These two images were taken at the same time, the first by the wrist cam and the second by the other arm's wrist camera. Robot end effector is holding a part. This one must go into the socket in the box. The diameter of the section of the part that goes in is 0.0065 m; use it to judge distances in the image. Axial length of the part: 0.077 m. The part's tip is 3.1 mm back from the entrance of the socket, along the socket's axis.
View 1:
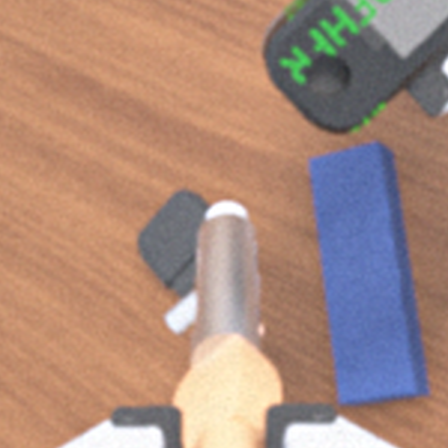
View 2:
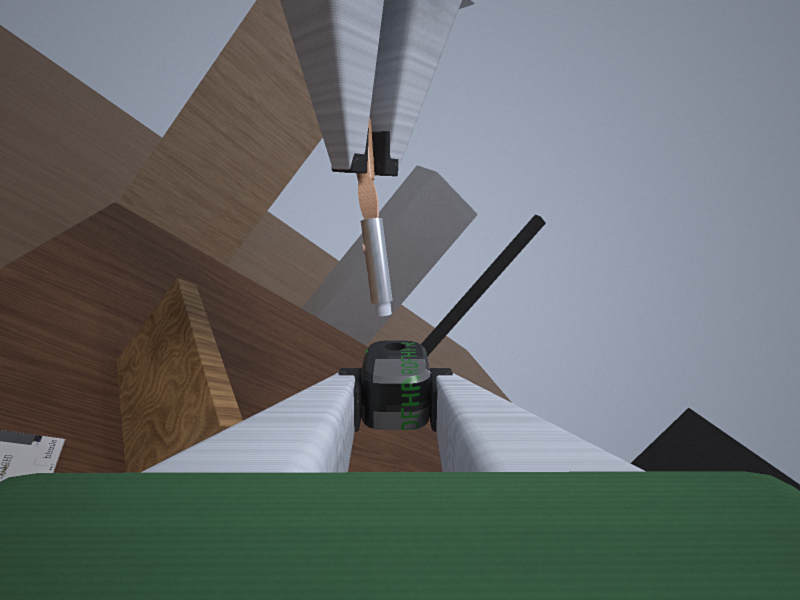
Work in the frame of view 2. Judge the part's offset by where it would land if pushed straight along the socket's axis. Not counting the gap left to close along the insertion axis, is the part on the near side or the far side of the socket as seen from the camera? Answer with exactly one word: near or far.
far
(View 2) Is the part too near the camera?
No
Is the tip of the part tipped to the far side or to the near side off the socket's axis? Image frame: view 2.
Near side
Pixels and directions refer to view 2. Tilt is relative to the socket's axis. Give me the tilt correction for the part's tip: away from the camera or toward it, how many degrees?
Away from the camera, 8°
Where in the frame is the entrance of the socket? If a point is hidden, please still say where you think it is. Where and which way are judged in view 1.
[328, 77]
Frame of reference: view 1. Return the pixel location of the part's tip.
[227, 220]
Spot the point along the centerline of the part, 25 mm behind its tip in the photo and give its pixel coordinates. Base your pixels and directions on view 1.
[226, 305]
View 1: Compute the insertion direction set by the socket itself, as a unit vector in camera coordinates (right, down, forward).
[-0.02, -0.28, 0.96]
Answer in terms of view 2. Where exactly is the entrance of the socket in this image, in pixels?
[395, 346]
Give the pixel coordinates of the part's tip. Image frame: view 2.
[383, 315]
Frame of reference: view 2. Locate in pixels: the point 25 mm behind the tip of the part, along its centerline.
[375, 254]
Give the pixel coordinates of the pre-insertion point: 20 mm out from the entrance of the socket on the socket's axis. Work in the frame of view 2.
[395, 288]
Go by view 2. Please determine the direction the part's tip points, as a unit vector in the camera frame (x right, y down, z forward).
[0.12, 0.99, 0.09]
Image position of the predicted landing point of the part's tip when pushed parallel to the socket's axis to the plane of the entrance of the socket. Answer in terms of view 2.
[383, 322]
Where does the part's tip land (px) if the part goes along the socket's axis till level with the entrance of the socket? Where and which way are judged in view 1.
[227, 215]
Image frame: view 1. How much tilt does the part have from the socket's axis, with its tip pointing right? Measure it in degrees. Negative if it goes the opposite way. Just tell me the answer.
0
